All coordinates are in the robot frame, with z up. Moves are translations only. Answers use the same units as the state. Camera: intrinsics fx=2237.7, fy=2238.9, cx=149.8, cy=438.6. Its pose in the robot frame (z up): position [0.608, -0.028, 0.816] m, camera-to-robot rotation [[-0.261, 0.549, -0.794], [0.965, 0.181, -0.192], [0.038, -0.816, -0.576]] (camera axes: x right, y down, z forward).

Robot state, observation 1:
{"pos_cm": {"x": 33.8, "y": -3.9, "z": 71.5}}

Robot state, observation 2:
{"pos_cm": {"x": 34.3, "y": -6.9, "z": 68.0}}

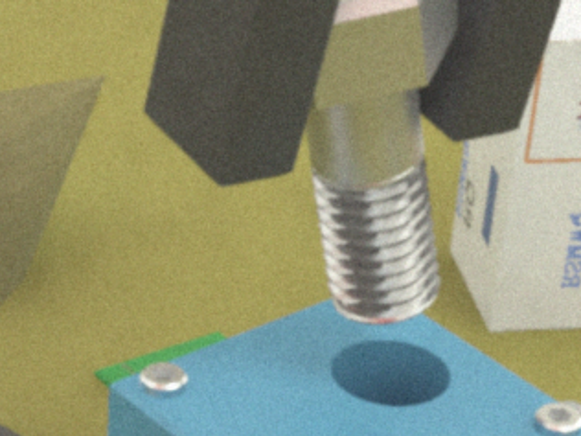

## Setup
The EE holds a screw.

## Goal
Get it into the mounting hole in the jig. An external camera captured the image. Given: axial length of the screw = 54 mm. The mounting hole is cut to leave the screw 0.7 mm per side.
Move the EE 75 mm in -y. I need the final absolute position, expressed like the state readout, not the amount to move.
{"x": 34.3, "y": -14.4, "z": 68.0}
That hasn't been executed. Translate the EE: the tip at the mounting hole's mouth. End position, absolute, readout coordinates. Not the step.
{"x": 34.6, "y": -6.7, "z": 66.9}
